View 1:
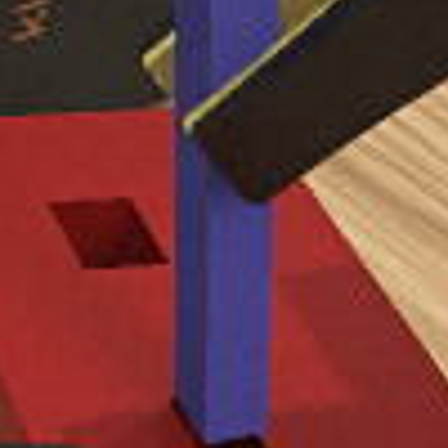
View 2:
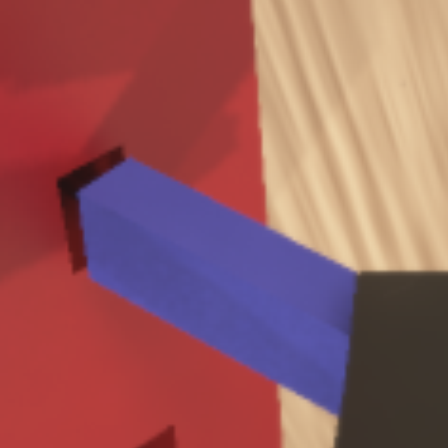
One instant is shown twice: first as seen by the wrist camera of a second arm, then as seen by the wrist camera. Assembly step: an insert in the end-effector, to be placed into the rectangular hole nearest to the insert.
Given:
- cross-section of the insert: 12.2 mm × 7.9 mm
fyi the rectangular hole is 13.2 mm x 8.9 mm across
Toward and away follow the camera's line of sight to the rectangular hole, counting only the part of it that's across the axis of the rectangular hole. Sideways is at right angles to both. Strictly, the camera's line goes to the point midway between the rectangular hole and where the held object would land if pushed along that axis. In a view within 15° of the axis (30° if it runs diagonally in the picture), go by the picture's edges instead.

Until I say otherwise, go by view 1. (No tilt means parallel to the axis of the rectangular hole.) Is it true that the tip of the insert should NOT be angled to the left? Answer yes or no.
no

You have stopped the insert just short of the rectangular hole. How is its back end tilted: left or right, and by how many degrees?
Left, 8°
